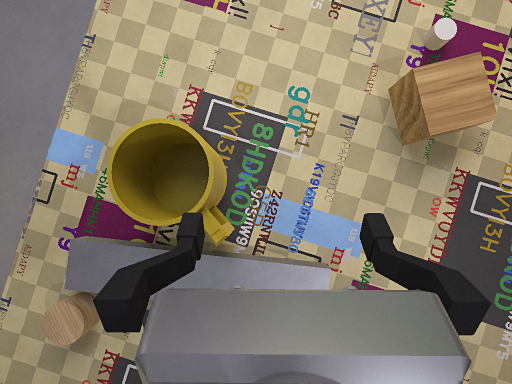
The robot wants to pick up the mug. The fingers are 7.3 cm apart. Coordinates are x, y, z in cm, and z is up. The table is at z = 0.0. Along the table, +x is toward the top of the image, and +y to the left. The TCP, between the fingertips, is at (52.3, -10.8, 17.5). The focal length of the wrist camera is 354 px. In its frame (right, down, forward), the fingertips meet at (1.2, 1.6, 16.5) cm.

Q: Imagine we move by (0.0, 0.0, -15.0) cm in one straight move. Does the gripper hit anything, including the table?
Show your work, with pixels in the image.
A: Path of the gripper's tip: (282, 225) to (272, 212)
Height above the table: 17.5 cm to 2.4 cm
After 8.9 cm, a finger hits the mug at (214, 223).
Answer: Yes.

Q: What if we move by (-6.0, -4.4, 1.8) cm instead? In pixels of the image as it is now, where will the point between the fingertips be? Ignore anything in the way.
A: (392, 376)

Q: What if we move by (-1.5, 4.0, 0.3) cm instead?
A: (195, 257)

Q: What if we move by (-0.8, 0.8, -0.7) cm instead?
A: (265, 239)

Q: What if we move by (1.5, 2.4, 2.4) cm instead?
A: (225, 192)

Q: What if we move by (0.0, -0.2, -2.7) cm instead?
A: (283, 221)

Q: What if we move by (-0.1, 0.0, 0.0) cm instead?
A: (282, 227)

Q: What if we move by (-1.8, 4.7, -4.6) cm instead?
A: (198, 248)
